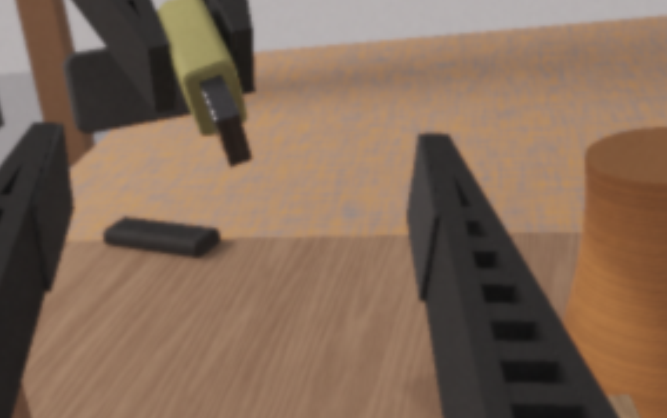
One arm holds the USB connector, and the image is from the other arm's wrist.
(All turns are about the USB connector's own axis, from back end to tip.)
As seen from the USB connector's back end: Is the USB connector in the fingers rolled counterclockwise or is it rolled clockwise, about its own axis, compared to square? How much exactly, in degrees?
10 deg clockwise

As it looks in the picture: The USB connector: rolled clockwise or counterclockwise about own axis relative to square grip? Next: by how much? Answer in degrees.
10 deg counterclockwise

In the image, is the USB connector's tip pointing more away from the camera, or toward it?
toward
